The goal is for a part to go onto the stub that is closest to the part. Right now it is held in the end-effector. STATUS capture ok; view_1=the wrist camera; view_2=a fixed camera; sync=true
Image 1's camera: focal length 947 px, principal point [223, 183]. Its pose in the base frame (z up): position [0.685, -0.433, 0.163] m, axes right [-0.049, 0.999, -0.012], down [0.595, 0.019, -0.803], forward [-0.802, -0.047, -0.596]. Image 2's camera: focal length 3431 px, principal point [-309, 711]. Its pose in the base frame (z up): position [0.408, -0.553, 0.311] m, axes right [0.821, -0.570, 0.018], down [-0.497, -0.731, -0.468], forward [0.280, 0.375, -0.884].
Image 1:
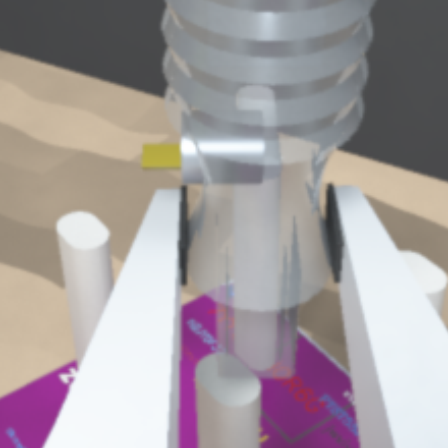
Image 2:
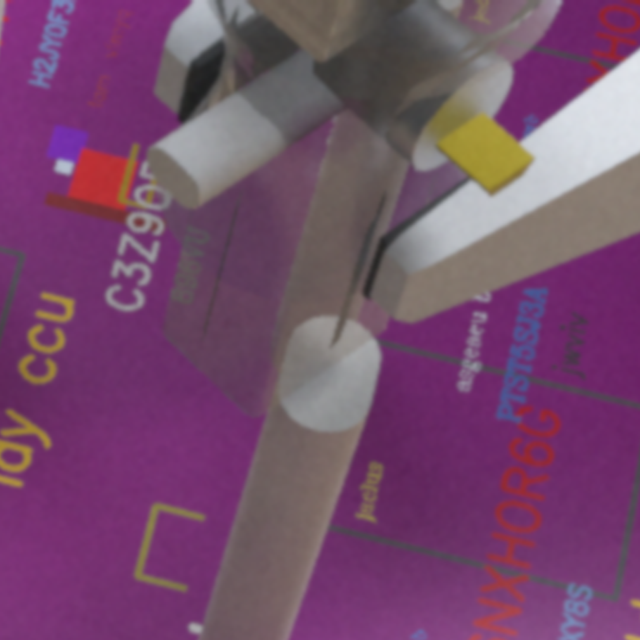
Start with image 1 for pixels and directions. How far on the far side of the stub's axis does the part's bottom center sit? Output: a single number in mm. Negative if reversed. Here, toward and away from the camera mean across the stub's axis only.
4.3

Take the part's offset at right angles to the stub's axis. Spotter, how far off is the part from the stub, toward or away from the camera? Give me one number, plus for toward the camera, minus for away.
-4.3 mm

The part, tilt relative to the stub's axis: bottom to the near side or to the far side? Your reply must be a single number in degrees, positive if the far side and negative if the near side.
2

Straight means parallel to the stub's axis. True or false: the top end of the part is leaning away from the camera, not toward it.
False

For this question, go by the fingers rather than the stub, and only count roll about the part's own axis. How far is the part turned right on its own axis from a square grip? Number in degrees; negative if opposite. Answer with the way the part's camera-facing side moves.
0

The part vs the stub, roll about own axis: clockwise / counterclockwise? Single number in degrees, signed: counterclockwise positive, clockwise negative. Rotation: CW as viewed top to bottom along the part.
-35

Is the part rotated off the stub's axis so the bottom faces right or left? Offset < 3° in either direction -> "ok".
ok

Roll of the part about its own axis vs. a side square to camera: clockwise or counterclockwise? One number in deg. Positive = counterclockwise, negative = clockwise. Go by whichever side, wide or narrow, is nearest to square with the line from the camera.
4

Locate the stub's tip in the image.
[227, 378]

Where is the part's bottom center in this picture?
[253, 340]

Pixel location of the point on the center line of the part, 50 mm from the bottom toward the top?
[263, 110]

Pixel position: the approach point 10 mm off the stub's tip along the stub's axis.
[227, 340]

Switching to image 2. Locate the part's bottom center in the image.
[273, 329]

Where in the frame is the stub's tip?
[329, 373]

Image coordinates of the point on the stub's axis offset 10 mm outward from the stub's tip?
[348, 314]

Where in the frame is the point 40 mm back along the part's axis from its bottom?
[354, 53]

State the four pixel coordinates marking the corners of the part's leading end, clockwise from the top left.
[157, 331], [293, 240], [389, 328], [252, 422]

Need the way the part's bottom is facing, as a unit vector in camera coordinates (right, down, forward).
[-0.03, 0.50, 0.87]

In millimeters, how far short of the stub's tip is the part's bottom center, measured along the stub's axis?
5.5 mm

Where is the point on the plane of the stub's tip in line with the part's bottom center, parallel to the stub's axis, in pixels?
[263, 361]

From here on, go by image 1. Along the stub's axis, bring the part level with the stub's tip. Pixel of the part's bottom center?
[253, 361]
